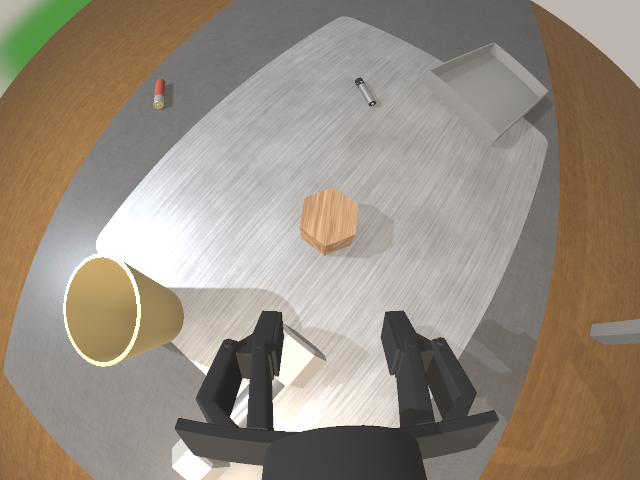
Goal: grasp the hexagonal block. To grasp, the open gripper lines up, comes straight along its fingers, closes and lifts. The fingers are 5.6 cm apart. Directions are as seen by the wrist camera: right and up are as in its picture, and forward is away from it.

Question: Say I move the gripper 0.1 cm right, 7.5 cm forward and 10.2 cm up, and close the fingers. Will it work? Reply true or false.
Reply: false

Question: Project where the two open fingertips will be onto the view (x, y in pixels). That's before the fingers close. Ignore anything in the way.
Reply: (295, 173) and (363, 174)

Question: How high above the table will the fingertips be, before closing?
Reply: 5.5 cm
